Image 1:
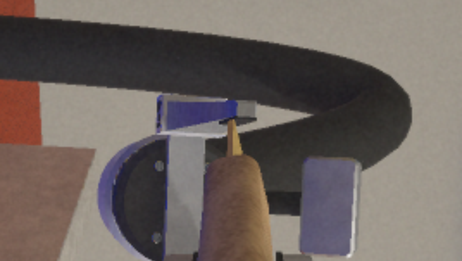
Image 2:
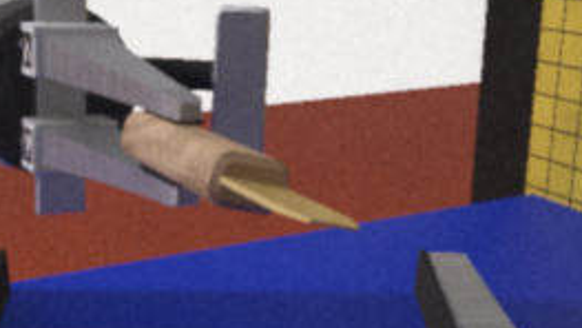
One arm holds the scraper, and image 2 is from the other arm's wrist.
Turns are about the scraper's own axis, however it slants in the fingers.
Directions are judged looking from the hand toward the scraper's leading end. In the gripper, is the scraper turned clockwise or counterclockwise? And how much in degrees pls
counterclockwise, 13°
